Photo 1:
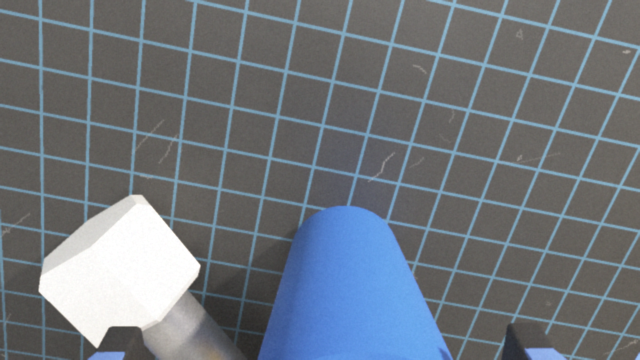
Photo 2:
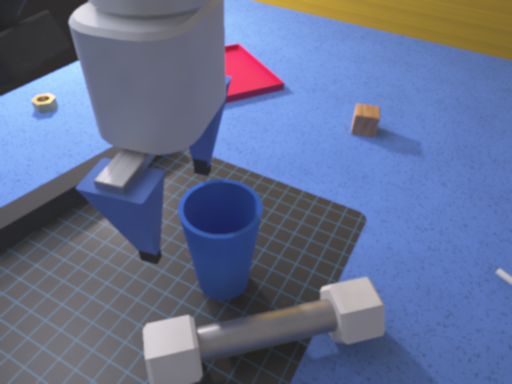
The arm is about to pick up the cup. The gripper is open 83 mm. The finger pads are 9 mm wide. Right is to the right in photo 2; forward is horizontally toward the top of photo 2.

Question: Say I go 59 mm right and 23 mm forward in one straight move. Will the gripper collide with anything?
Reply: Yes
